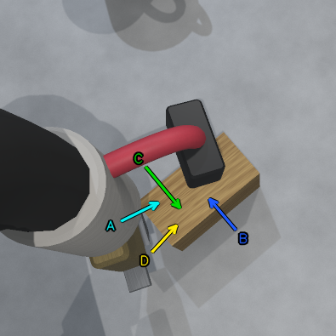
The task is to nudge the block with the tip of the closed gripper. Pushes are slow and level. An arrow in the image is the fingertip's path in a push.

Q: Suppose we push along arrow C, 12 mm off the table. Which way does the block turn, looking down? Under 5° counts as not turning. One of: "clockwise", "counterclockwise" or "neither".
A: counterclockwise
